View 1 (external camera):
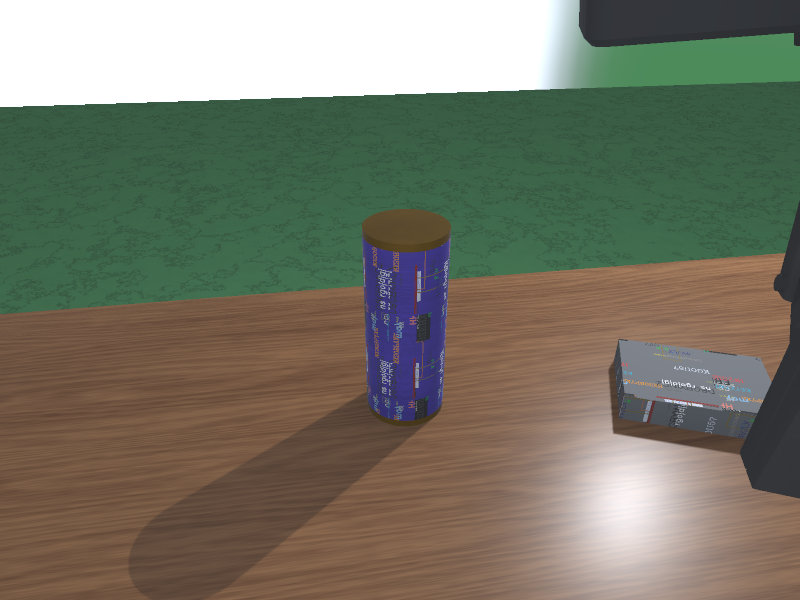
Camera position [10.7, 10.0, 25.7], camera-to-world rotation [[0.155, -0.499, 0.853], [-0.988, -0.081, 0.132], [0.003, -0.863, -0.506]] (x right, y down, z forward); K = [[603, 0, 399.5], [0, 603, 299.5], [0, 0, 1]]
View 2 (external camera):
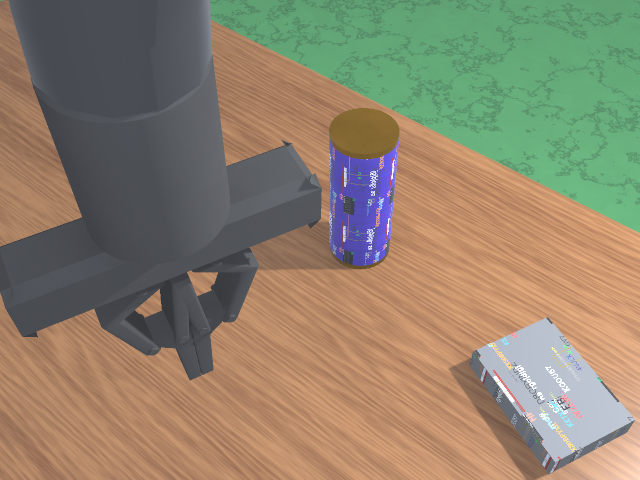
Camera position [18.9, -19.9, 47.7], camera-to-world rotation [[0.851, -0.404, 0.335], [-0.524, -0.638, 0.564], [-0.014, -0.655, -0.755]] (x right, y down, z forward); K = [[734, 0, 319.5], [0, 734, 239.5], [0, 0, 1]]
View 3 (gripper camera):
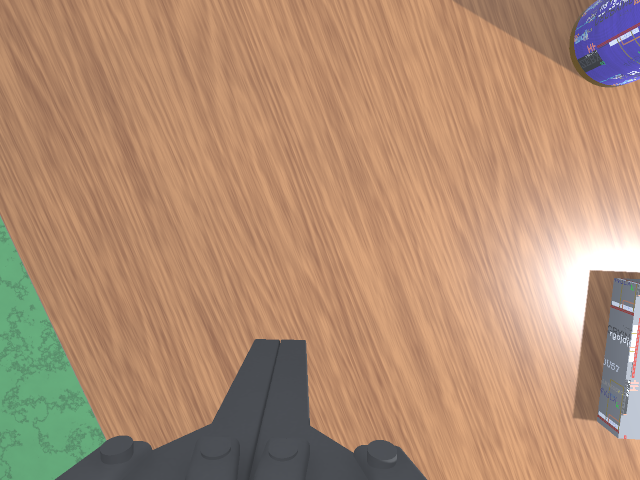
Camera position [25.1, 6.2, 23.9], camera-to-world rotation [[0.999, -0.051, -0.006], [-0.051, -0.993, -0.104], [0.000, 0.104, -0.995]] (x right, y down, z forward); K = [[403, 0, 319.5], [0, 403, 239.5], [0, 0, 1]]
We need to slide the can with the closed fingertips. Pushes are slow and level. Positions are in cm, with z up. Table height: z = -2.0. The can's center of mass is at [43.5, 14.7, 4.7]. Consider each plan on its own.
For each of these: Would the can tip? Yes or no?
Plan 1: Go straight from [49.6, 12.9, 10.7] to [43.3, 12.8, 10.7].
Yes
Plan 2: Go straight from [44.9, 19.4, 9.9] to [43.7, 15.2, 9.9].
Yes
